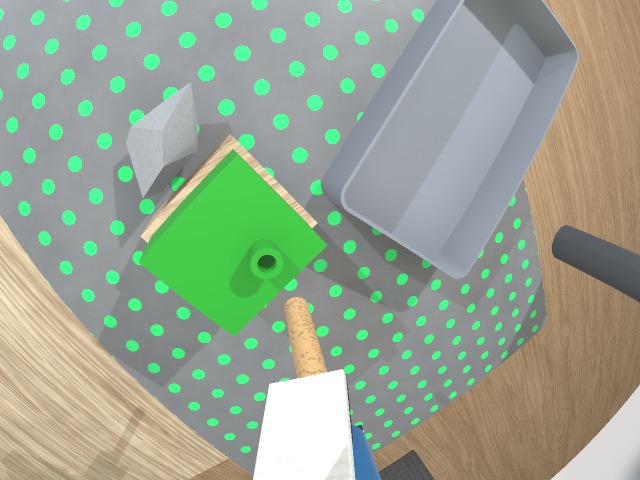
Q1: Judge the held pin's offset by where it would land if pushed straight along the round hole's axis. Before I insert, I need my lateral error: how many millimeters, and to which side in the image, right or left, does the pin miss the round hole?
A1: 3.9 mm, right
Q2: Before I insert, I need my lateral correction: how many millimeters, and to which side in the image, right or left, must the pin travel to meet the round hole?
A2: 3.9 mm, left
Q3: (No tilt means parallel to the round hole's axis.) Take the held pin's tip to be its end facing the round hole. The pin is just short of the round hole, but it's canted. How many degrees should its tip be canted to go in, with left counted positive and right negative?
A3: +7°
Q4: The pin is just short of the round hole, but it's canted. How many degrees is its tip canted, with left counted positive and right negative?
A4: -7°
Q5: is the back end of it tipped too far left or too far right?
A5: left
